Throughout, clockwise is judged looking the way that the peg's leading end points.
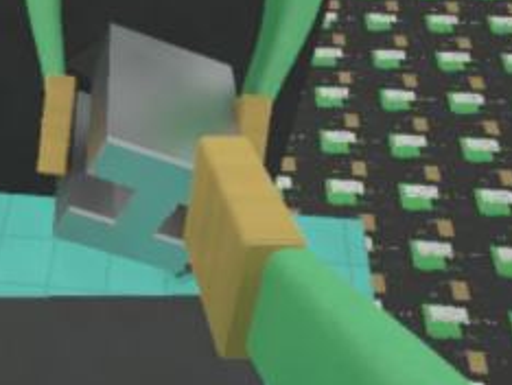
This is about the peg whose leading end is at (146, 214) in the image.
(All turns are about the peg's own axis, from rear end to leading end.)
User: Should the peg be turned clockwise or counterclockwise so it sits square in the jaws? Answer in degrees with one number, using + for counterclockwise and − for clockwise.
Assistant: -16

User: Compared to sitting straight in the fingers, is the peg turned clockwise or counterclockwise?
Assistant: Counterclockwise
